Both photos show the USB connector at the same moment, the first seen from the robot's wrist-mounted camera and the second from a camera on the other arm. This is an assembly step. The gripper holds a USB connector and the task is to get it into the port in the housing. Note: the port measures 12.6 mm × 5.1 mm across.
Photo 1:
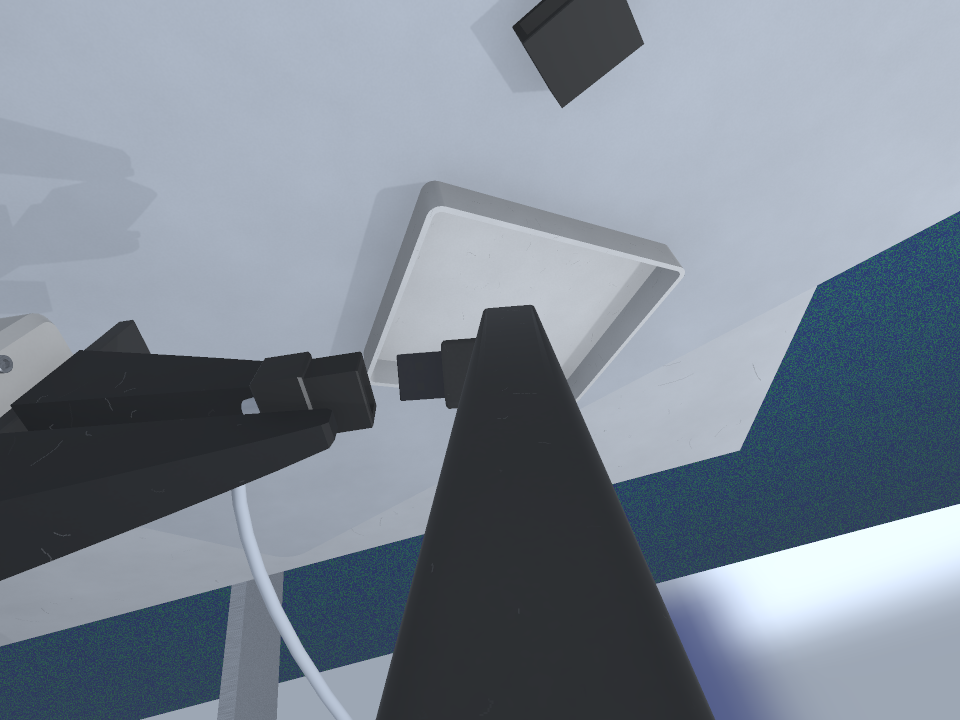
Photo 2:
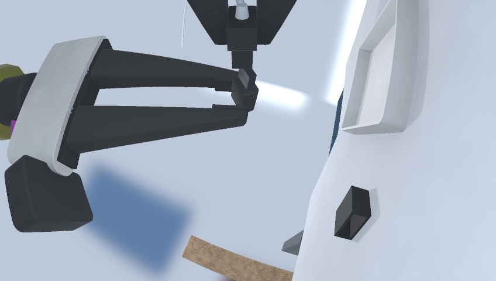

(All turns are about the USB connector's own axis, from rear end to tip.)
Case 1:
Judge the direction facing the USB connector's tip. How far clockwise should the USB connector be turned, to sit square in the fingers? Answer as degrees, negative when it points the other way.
27
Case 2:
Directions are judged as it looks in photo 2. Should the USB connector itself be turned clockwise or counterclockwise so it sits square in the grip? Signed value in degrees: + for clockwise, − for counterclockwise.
27
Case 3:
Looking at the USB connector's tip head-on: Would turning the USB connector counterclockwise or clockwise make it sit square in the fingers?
Clockwise
